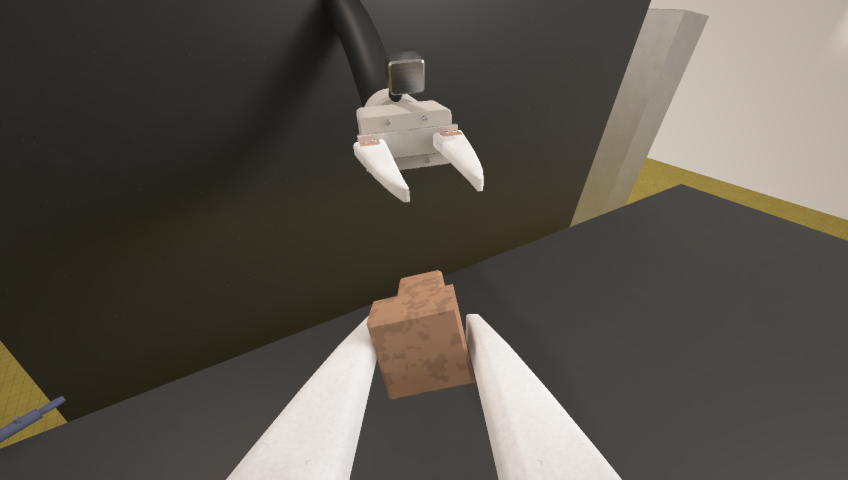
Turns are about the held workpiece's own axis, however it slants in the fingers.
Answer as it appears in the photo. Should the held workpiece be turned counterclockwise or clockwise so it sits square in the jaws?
Clockwise

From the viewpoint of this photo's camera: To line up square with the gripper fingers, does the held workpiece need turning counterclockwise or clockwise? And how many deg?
13° clockwise

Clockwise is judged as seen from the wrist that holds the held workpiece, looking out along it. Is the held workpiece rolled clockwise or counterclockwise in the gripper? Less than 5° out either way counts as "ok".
Counterclockwise
